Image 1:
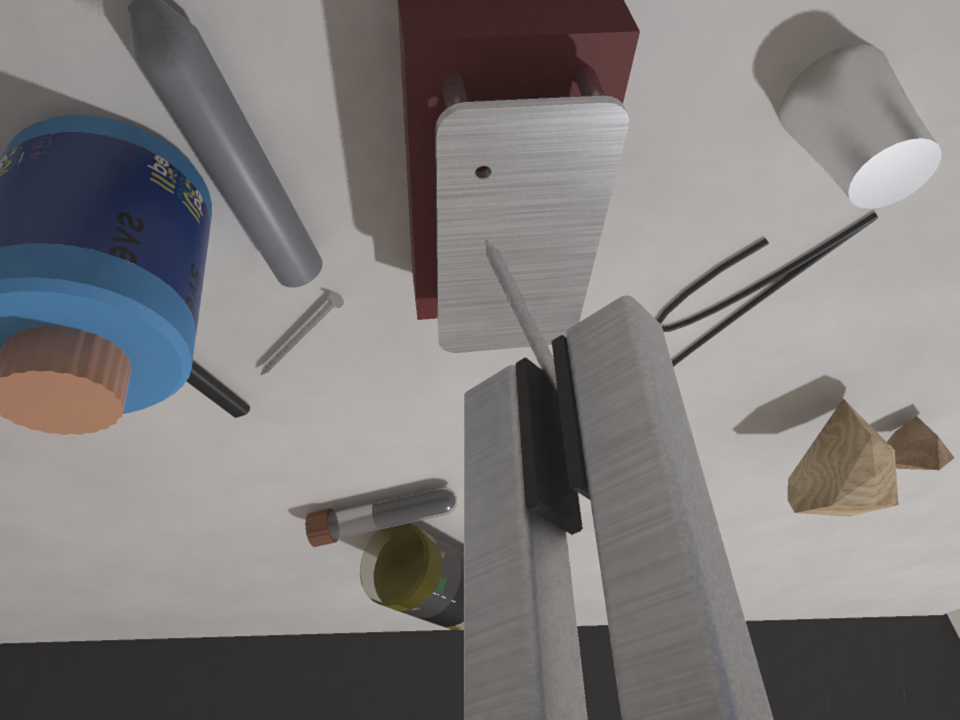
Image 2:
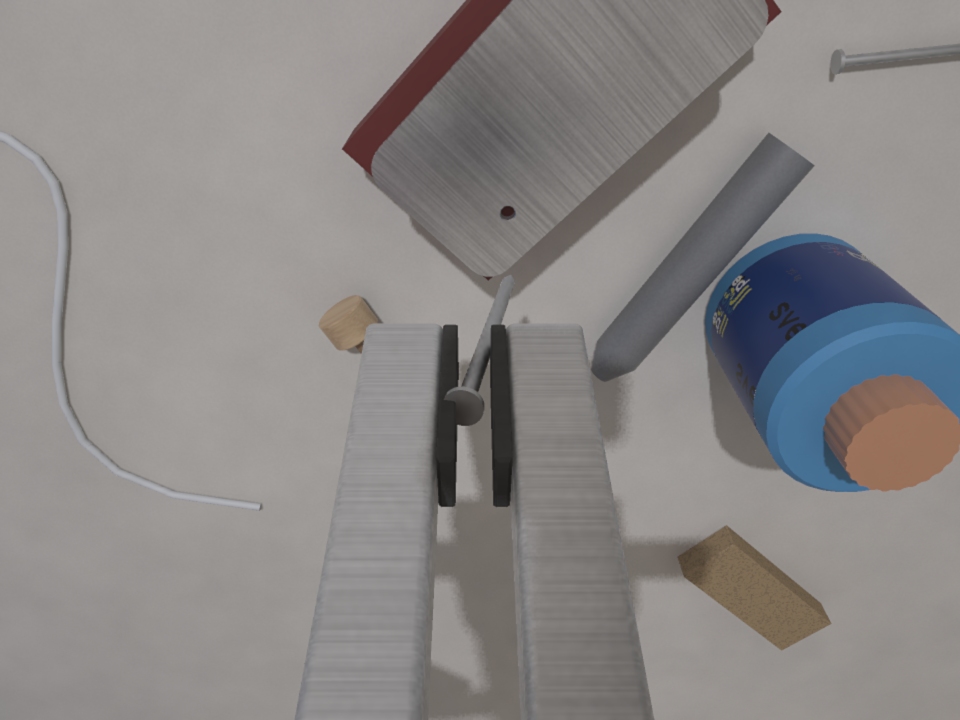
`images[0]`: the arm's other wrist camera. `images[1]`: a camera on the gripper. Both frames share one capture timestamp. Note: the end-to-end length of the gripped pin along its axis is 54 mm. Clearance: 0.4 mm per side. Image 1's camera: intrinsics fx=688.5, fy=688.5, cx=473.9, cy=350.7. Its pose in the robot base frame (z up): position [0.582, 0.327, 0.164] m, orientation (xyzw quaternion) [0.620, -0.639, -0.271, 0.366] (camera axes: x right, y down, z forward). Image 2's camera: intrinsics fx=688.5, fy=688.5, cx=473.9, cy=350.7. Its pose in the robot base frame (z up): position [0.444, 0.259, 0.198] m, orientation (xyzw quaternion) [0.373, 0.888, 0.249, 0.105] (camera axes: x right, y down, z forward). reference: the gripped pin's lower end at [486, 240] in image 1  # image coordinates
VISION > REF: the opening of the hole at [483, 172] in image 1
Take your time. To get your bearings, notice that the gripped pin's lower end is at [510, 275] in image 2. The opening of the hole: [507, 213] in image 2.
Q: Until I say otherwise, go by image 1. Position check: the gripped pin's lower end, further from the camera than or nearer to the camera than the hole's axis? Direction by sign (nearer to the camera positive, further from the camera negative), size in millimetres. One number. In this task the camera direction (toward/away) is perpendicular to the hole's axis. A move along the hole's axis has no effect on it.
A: 4

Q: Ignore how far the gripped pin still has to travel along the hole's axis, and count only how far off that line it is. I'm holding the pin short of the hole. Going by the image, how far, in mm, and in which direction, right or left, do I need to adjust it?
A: 2 mm, right

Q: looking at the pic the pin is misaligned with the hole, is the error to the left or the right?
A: to the left

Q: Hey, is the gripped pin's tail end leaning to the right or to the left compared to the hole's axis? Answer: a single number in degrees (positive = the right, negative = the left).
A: 11

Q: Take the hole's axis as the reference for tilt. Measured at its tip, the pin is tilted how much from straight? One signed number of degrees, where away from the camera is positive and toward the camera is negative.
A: +2°

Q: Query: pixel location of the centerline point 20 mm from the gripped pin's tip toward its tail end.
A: [520, 308]

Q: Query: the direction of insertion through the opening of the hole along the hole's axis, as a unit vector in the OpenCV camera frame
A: [-0.13, -0.80, 0.59]

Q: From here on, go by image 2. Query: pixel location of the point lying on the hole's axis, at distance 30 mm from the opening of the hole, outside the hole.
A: [513, 264]

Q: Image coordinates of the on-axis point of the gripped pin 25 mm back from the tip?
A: [492, 325]

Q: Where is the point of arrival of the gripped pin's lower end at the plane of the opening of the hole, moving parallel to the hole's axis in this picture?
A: [506, 231]

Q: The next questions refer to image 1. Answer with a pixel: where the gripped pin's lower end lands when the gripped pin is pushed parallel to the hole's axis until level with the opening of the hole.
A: [470, 160]

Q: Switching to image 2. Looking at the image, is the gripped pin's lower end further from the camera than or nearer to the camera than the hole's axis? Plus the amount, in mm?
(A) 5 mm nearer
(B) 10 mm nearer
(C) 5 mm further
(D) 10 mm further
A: C

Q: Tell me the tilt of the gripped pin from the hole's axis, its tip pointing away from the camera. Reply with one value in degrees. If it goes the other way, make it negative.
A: 5
